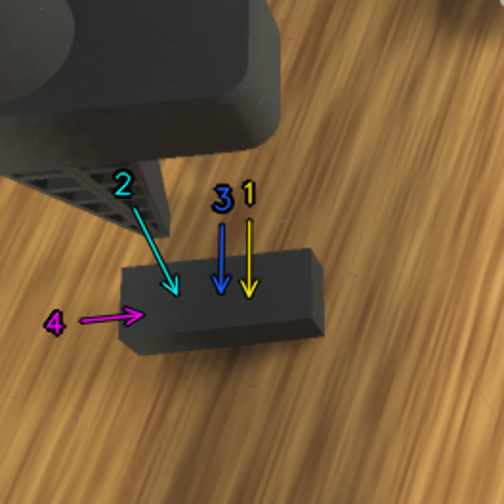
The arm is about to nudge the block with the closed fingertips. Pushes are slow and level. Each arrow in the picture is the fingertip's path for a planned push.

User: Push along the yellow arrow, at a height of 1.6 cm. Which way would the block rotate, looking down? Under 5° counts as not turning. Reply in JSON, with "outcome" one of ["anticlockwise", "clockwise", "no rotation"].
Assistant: {"outcome": "clockwise"}

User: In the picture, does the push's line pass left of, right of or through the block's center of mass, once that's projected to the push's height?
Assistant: Right of it

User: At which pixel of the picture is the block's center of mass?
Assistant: (224, 302)

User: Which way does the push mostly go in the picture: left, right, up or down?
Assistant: down

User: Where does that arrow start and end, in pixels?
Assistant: From (249, 220) to (249, 296)
